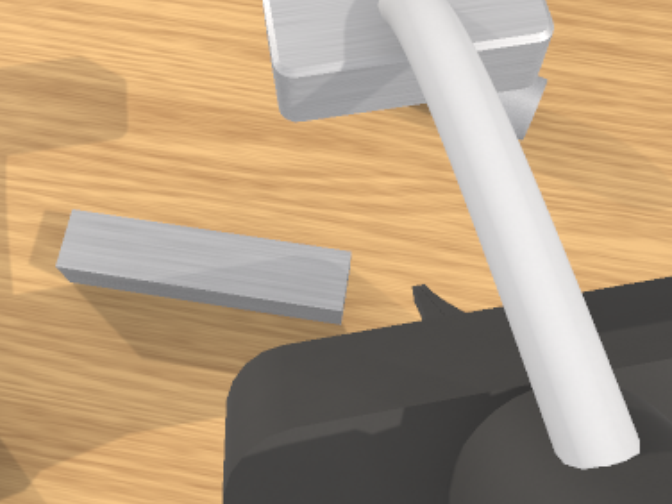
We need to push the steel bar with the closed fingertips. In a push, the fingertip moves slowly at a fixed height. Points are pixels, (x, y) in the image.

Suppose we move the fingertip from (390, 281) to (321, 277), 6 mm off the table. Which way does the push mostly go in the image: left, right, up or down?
left

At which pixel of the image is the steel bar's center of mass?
(207, 267)

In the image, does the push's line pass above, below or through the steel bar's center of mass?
Through it

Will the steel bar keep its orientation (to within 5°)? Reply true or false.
true
